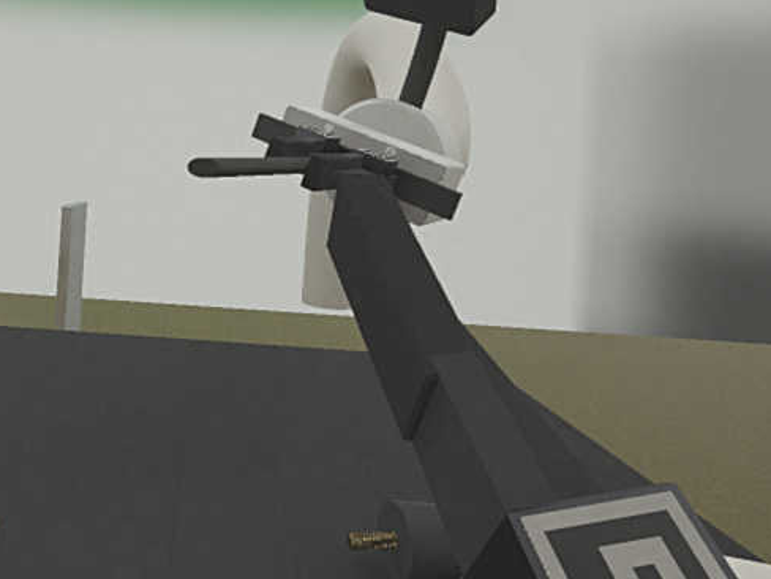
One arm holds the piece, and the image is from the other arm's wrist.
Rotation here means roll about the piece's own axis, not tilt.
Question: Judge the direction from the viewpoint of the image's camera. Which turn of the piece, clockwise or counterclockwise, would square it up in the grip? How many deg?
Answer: 19° clockwise
